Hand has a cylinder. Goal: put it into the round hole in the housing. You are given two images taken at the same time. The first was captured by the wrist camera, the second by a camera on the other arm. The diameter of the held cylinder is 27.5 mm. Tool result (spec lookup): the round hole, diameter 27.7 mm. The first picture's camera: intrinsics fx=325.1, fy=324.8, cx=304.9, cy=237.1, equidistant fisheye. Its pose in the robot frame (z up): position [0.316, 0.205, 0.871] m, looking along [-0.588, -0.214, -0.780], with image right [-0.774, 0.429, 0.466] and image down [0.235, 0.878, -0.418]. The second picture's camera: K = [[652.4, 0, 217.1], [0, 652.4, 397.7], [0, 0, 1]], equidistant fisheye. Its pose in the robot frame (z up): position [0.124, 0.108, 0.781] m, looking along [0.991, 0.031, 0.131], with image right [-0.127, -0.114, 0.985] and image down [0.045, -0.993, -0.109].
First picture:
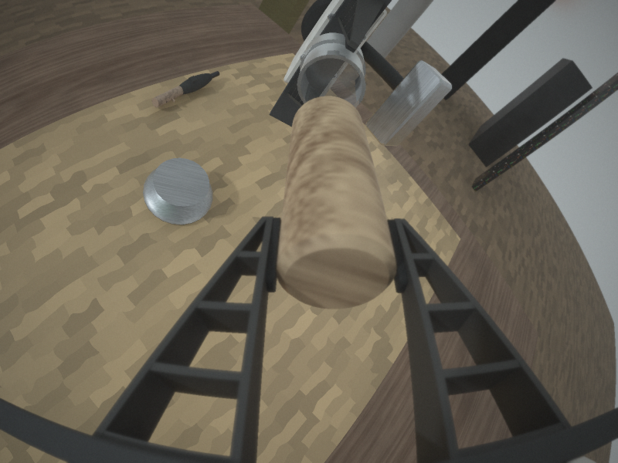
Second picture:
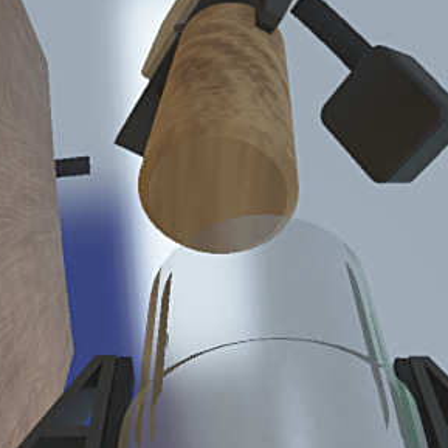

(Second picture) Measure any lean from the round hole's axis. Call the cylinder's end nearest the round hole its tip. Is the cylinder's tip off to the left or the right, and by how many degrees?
The left, 3°

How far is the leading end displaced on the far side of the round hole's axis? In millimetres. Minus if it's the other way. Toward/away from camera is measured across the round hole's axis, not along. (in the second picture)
-3.4

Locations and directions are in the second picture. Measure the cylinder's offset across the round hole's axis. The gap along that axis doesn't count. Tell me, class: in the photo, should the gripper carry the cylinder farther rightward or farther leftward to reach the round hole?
It should carry it farther rightward.

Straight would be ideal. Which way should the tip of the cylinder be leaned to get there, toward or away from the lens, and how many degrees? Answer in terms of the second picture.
Toward the lens, 3°

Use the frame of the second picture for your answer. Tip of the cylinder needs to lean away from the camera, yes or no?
No
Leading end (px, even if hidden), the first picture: (327, 125)
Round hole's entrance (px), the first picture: (331, 86)
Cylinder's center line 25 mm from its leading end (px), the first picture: (329, 160)
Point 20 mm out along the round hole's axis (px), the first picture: (329, 104)
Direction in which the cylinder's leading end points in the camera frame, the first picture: [0.02, -0.73, 0.68]
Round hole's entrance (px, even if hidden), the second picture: (261, 310)
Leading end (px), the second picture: (217, 197)
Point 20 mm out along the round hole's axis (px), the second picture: (254, 232)
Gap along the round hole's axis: 26.3 mm
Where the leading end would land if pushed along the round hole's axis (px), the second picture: (217, 292)
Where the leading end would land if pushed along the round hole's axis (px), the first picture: (329, 100)

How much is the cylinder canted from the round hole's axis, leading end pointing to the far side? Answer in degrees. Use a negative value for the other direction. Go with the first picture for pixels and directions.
1

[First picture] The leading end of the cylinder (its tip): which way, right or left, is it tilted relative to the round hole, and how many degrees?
Left, 4°
